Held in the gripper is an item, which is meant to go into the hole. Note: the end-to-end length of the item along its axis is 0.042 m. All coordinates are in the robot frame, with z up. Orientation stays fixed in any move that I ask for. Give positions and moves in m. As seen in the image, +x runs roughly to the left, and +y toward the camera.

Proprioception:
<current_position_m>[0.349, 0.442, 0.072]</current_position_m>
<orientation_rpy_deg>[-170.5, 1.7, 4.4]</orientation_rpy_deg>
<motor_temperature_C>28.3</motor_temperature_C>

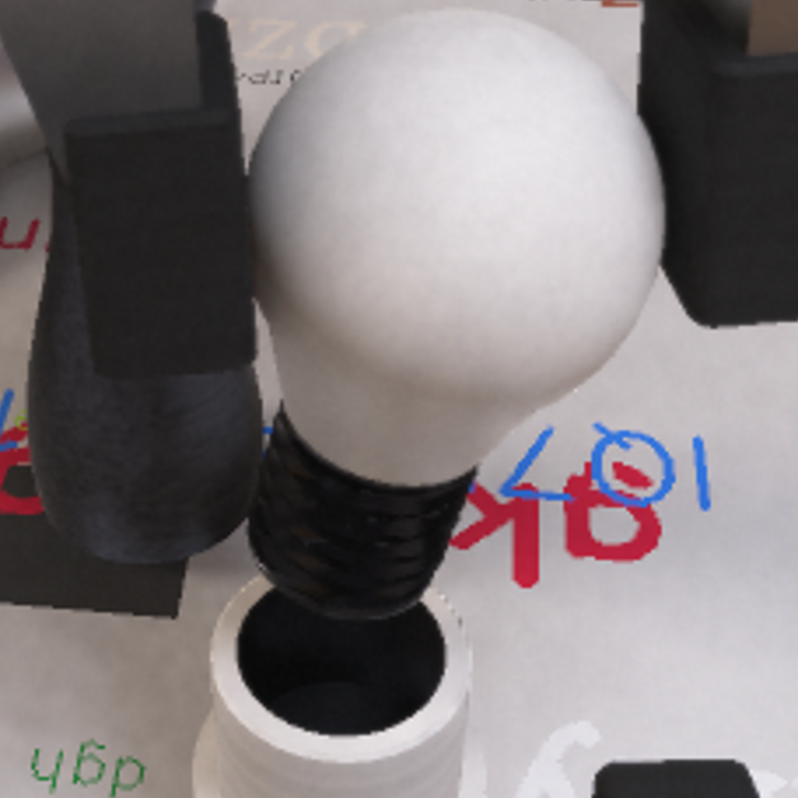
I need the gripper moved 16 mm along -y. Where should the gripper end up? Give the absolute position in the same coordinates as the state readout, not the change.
[0.349, 0.426, 0.072]
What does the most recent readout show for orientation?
[-170.5, 1.7, 4.4]
